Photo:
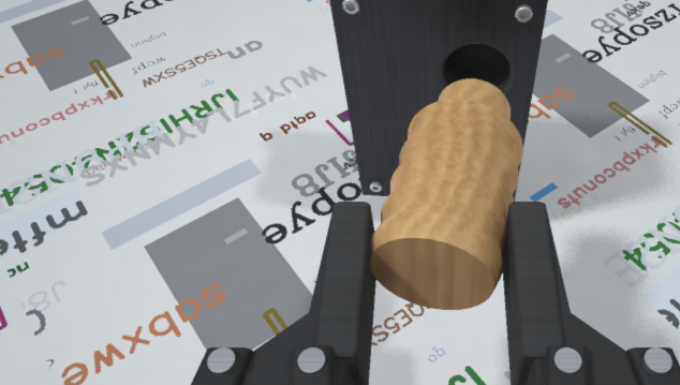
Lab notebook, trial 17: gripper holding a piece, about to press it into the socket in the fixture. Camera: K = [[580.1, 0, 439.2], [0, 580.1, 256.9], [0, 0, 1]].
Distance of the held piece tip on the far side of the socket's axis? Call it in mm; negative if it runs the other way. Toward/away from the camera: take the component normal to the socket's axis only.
-6.3

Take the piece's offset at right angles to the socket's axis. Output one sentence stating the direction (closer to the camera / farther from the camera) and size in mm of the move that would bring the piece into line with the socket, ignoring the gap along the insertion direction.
Move it 6.3 mm farther from the camera.

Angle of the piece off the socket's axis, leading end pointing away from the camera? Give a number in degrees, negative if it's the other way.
+0.3

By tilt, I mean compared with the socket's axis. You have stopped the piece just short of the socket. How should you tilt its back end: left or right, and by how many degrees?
Right, 7.1°

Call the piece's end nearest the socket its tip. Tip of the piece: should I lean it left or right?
Left.
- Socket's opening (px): [476, 75]
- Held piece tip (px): [474, 107]
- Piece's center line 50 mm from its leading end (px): [433, 270]
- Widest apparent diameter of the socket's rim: 68 px
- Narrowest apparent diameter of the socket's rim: 56 px
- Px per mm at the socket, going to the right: 3.6
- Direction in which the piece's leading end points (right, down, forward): [0.20, -0.81, 0.56]
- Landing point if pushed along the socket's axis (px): [477, 56]
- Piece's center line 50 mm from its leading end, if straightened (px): [463, 275]
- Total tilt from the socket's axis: 7.2°
